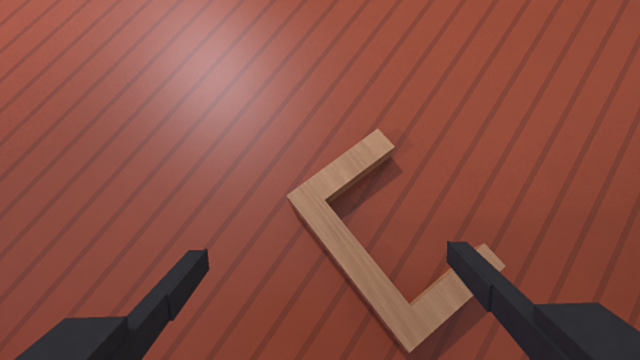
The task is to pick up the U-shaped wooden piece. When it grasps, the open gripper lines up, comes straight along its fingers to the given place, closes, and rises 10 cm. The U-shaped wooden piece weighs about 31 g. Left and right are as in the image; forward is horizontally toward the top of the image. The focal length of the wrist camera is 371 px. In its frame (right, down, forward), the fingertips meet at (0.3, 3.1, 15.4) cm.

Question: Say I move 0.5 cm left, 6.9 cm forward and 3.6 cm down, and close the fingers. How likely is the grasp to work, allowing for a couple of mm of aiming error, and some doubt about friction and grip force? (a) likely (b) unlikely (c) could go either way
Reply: b

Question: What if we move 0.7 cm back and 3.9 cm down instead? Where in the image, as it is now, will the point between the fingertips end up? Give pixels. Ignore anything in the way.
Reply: (327, 280)

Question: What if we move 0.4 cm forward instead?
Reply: (327, 245)

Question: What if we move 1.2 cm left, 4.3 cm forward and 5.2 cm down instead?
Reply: (306, 192)

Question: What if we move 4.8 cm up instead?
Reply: (326, 233)
